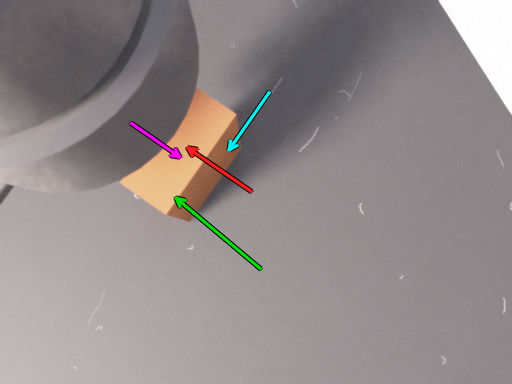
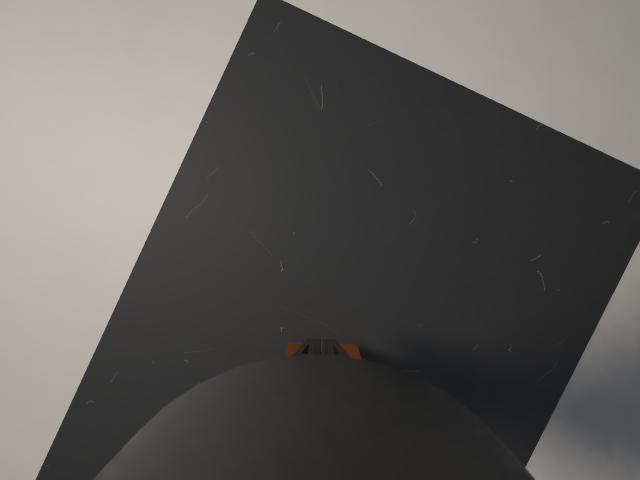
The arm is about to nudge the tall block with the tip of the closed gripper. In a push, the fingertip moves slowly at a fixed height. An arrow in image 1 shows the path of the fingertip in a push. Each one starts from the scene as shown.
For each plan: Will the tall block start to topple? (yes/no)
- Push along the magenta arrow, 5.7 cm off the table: yes
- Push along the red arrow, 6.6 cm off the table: yes
